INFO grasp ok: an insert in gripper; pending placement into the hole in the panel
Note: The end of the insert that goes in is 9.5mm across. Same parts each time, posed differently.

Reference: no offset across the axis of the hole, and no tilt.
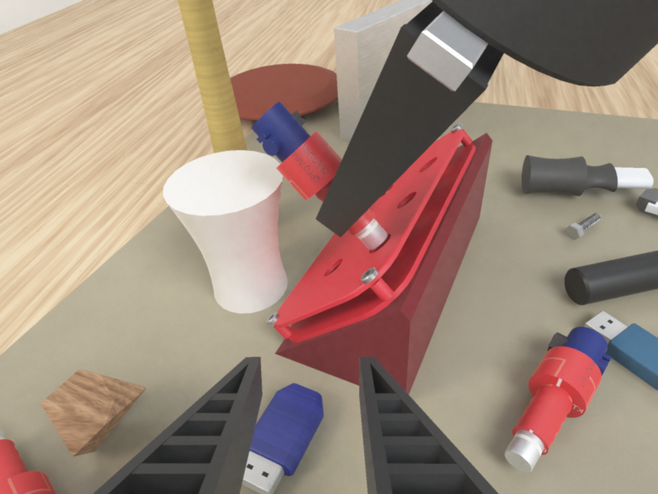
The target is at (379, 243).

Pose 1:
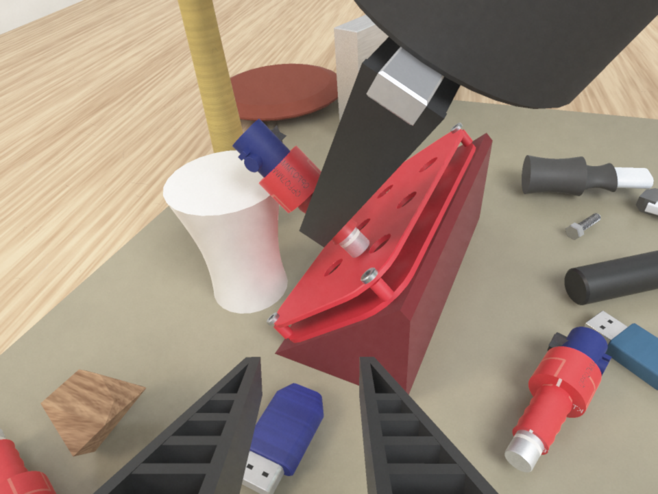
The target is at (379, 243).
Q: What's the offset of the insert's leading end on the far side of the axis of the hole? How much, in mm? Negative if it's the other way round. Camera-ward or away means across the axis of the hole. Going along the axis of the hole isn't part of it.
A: 6
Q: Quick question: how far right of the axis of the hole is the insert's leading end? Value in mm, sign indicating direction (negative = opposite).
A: -7

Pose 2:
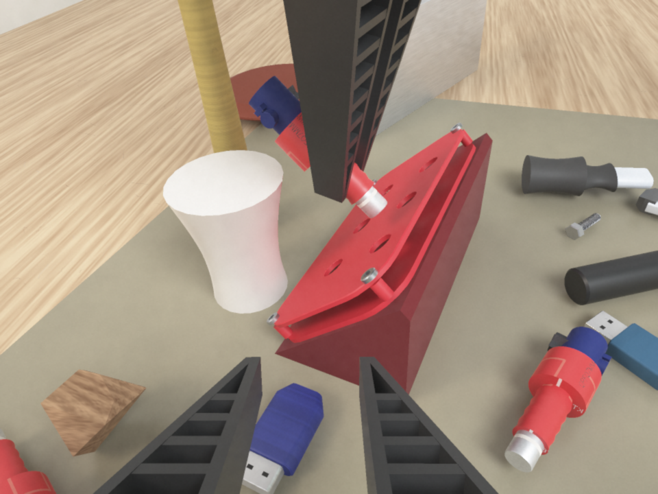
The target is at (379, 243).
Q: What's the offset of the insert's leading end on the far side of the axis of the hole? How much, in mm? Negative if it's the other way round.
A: 6
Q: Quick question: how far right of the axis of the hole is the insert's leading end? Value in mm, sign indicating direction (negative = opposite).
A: 8

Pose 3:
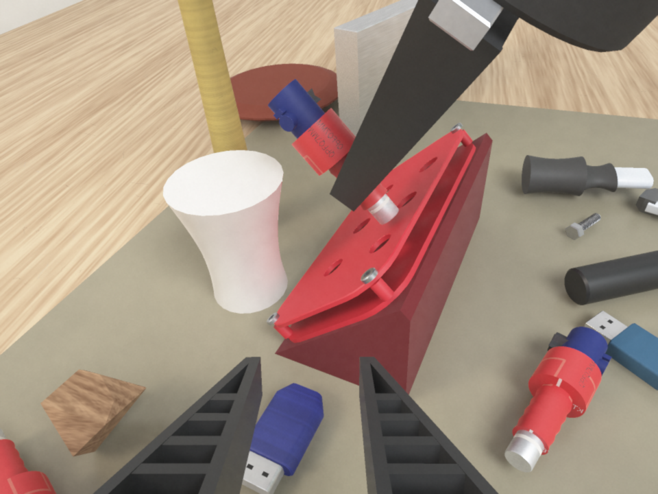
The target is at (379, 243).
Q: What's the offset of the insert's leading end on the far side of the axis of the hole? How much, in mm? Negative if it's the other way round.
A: 8
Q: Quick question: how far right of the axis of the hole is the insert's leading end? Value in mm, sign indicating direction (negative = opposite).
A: 10

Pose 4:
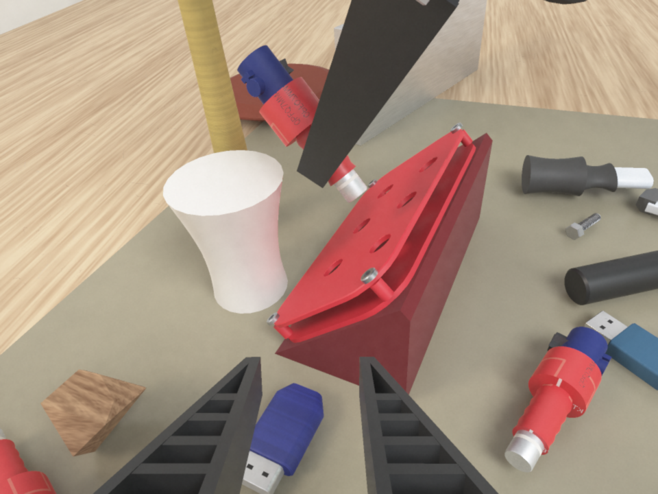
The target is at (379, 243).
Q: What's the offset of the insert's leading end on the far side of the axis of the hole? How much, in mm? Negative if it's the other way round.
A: 3
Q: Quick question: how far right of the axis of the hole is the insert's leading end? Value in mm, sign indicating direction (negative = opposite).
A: 6

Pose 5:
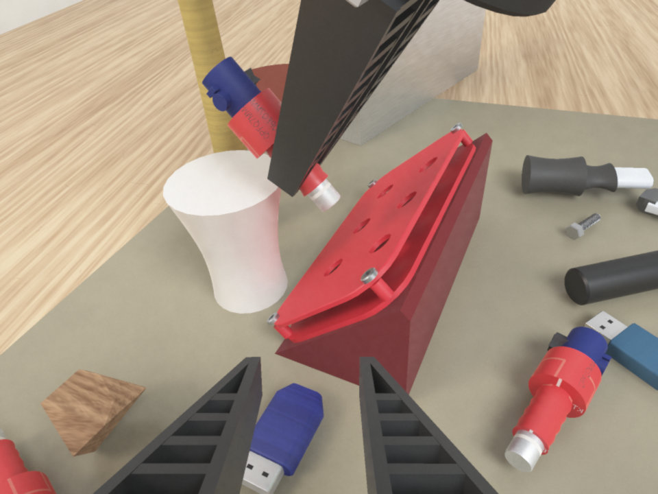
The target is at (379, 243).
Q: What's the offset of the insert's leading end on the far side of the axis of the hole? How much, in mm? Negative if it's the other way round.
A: 4
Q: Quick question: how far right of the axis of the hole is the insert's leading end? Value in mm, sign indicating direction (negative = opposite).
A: -4

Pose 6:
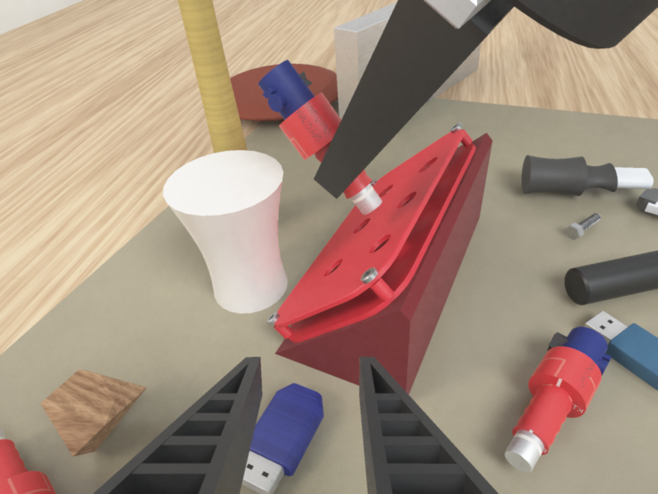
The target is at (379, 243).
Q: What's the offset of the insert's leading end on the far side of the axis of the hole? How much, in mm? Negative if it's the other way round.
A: 8
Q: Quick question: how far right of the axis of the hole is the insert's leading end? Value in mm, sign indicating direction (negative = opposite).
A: 7

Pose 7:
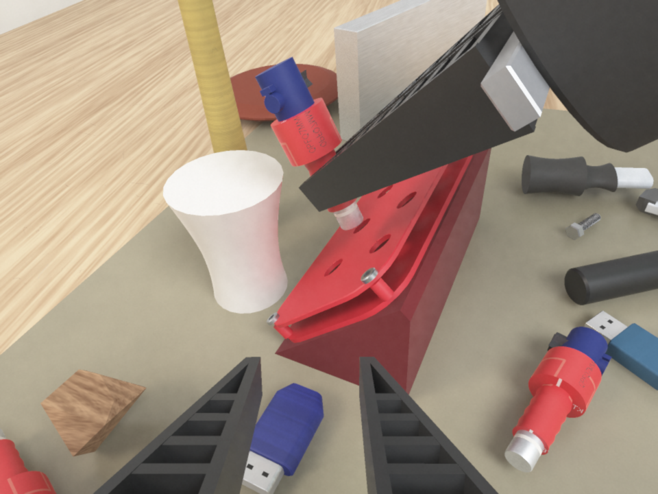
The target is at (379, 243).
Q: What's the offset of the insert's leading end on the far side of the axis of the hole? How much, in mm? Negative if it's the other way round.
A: 3
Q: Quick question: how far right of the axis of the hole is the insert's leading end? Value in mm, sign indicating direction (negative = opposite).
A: -3
